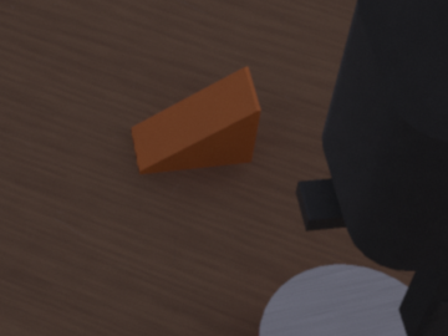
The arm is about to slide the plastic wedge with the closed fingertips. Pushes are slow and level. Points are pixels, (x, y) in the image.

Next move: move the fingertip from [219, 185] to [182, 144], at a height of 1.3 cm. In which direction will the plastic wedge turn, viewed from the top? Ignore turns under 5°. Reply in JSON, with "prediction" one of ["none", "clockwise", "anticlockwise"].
{"prediction": "clockwise"}
